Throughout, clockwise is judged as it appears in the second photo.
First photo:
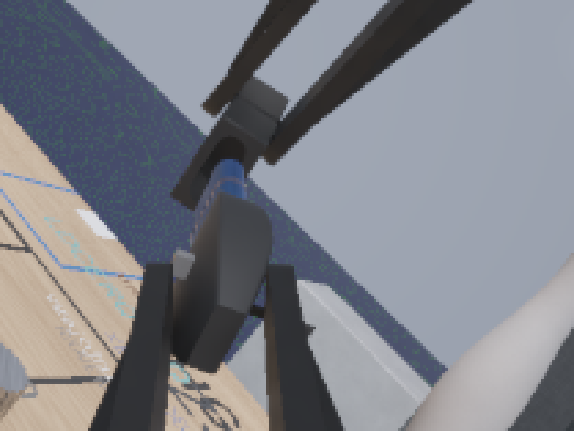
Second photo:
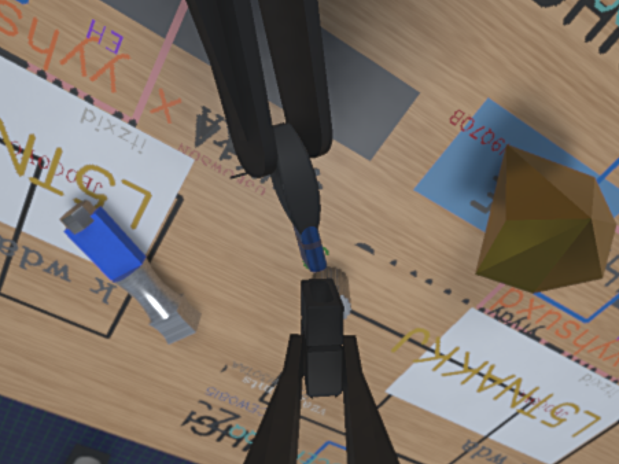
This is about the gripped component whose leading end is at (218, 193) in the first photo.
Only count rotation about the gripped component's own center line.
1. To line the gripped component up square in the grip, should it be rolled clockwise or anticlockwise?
Anticlockwise

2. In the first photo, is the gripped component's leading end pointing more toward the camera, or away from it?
Away
